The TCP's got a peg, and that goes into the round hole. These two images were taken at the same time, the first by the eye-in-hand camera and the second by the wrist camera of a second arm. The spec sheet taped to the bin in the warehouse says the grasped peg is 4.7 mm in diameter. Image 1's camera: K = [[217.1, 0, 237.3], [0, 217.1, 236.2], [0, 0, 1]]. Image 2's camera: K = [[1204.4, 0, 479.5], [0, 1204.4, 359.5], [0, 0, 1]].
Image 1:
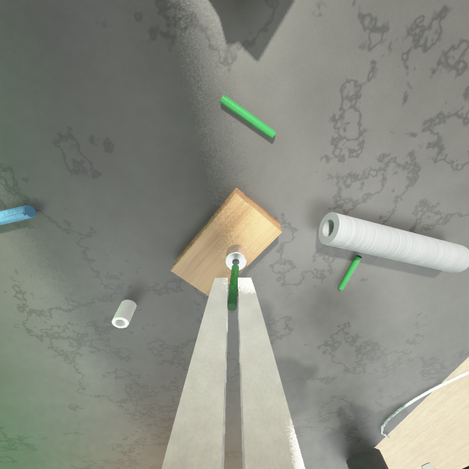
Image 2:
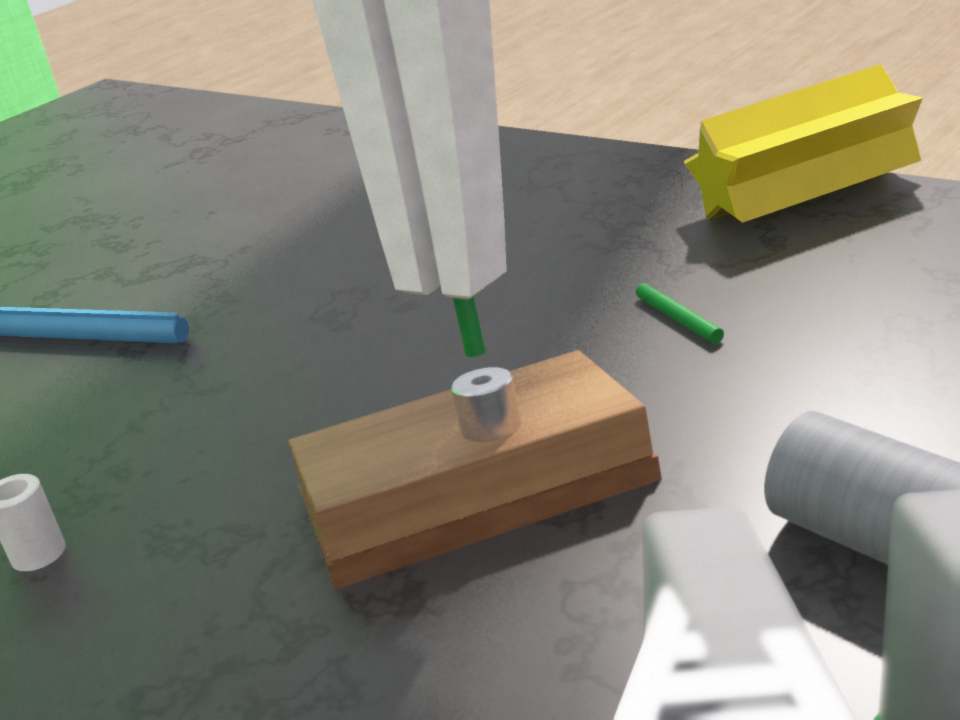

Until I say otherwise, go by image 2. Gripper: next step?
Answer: It's lined up and straight, so guide it straight in.

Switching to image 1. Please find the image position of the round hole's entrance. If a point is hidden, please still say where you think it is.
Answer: (235, 262)

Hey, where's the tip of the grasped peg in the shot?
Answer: (235, 267)

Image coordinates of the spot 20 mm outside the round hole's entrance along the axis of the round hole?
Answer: (234, 279)

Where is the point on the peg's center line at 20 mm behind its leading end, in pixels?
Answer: (233, 286)

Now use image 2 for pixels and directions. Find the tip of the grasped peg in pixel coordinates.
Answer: (475, 352)

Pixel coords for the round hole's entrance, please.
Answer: (481, 380)

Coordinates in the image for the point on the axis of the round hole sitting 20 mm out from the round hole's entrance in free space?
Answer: (463, 298)

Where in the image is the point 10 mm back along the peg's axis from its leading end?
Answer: (466, 311)

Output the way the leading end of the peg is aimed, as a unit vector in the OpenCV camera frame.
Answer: [0.20, 0.91, 0.37]

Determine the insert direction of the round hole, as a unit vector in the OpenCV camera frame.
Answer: [0.20, 0.91, 0.38]

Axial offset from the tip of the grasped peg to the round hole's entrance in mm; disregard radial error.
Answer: 7 mm

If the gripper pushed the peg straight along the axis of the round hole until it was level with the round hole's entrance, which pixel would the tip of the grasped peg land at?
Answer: (481, 380)

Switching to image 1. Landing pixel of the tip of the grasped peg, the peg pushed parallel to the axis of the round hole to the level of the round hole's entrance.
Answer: (235, 262)
